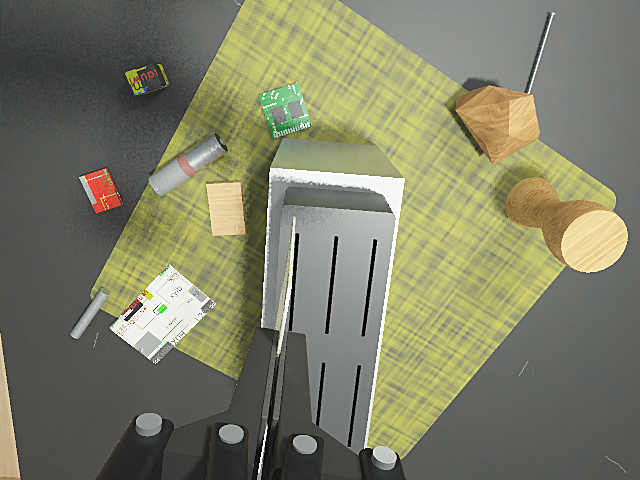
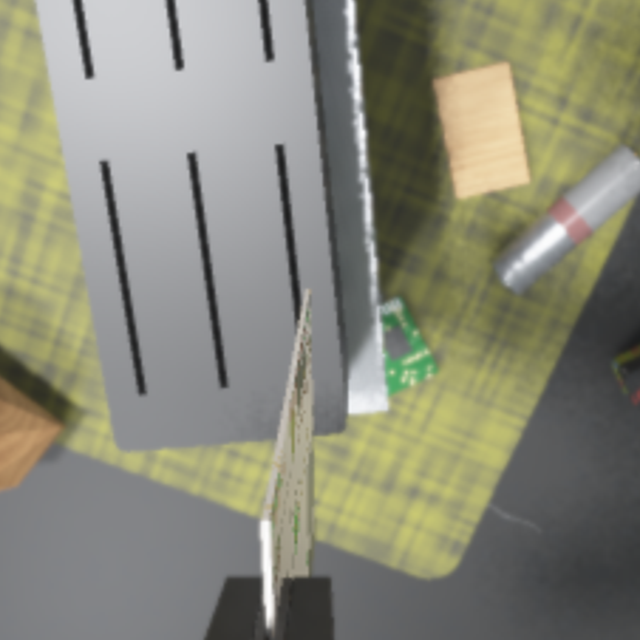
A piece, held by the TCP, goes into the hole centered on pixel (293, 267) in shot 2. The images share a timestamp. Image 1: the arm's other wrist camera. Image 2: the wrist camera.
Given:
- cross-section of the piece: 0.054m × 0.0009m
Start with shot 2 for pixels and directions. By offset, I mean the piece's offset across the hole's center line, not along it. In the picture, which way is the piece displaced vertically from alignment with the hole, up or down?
Down
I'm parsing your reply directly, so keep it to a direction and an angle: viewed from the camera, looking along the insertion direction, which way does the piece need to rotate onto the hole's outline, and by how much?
counterclockwise 5.2°
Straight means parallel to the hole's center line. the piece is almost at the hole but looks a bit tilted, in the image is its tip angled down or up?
its tip is angled up.
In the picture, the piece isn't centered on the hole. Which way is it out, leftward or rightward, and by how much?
Rightward, 6 mm
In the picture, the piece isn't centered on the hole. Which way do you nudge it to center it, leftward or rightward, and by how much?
Leftward, 6 mm
